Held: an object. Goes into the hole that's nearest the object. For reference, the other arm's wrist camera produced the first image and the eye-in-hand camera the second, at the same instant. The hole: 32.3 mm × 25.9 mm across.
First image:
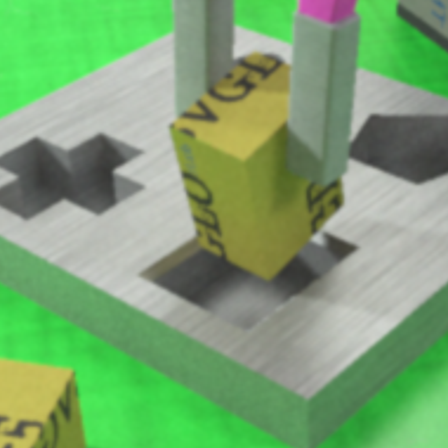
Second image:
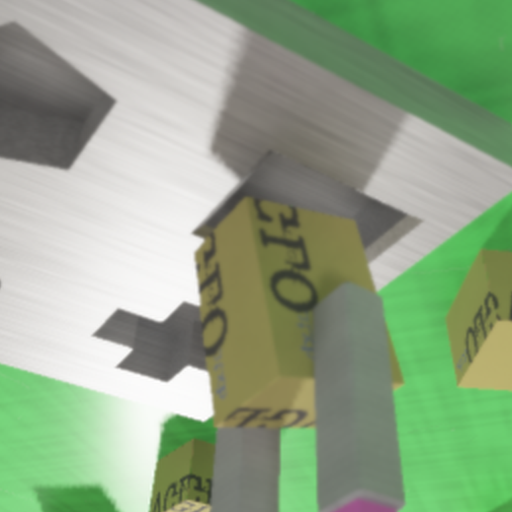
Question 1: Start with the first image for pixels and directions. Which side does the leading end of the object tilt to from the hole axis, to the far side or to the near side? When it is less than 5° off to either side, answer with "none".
Far side
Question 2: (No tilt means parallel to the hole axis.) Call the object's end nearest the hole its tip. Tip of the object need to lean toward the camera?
Yes
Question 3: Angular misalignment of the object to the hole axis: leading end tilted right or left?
Right
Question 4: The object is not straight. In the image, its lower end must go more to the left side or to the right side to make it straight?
left
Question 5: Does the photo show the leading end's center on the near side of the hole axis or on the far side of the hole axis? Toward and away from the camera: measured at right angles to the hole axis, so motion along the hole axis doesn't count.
Far side
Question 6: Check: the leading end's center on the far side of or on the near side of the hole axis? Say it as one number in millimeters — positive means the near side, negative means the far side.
-5.4
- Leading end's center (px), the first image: [272, 225]
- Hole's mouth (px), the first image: [249, 261]
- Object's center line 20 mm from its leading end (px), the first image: [258, 150]
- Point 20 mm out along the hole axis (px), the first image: [247, 175]
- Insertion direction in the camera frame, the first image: [0.02, 0.74, 0.67]
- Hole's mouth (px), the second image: [305, 227]
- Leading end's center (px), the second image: [275, 235]
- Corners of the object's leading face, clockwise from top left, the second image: [245, 195], [354, 219], [299, 268], [192, 251]
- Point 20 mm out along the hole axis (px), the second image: [306, 319]
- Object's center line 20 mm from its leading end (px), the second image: [296, 336]
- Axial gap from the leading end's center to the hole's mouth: 5.0 mm
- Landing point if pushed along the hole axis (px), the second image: [275, 214]
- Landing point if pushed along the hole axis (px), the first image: [272, 245]
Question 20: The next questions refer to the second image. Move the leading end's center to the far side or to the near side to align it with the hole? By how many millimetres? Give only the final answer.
4.1 mm to the far side
